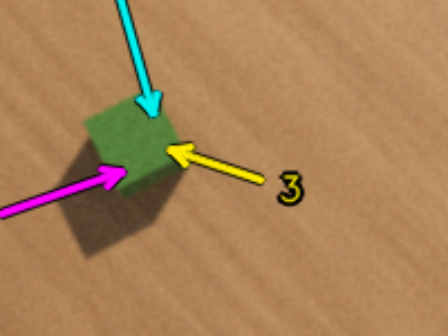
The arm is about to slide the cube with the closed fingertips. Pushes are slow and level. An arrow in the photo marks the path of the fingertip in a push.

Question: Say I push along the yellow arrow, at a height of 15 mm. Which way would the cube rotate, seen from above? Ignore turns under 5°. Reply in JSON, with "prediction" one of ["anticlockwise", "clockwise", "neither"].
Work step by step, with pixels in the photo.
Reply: The push goes from (261, 180) to (171, 150).
In the photo, it goes mostly left.
The center of mass is at (137, 143).
The push's line passes through the center of mass.
Pushing left, through the center of mass, slides it with almost no turn.
Answer: {"prediction": "neither"}
